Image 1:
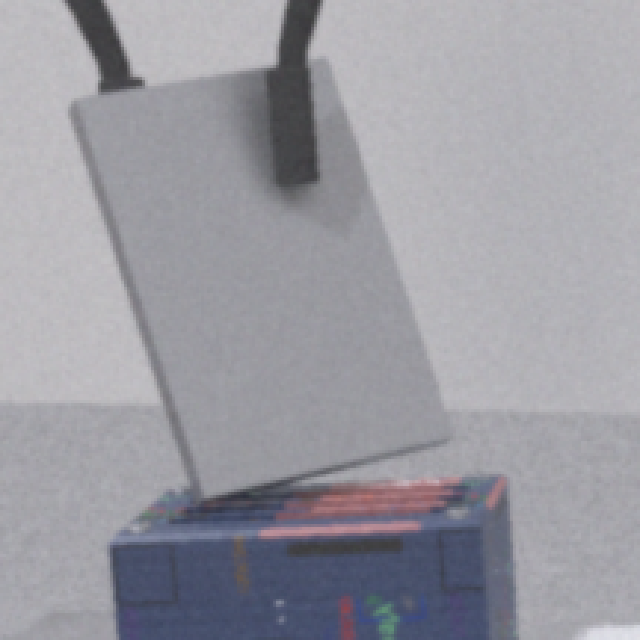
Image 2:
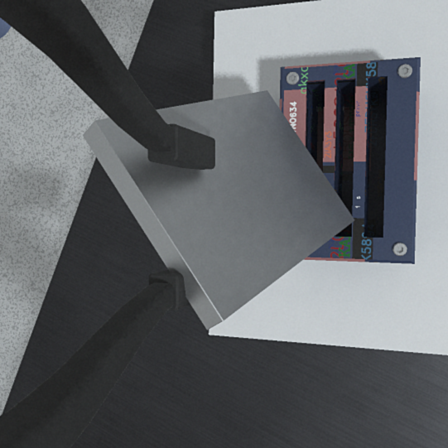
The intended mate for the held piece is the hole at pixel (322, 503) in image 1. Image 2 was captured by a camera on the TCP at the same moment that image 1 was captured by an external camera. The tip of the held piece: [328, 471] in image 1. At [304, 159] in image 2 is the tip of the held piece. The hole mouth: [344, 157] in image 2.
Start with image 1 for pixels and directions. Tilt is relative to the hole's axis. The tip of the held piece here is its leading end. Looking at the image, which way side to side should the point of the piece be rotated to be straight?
Left

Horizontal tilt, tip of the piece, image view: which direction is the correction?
Left

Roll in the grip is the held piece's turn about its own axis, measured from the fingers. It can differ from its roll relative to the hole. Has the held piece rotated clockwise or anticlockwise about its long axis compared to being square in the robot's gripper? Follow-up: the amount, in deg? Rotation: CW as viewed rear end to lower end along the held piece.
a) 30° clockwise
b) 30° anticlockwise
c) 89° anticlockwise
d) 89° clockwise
b

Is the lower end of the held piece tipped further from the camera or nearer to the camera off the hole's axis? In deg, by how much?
Nearer, 20°

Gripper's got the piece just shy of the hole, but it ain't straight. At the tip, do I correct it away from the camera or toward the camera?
Away

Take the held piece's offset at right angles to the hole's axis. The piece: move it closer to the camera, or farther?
Closer

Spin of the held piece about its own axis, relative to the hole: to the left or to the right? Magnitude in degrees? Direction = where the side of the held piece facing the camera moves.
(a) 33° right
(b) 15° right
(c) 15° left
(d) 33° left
a

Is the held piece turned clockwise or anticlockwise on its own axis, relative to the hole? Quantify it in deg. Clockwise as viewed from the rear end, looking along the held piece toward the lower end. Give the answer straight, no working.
Anticlockwise, 33°

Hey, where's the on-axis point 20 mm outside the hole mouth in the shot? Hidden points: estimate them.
[315, 413]

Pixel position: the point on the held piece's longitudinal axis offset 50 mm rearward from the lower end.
[259, 261]

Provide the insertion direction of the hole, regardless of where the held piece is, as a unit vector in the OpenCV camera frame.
[0.05, 0.98, 0.19]

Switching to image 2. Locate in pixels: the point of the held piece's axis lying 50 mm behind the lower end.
[238, 187]

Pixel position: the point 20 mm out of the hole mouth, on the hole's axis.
[339, 151]

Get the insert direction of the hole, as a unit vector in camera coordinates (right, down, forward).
[0.31, -0.02, 0.95]

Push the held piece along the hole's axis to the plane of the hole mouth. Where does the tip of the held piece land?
[306, 160]

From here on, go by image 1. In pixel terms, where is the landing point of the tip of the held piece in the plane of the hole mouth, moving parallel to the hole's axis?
[330, 491]
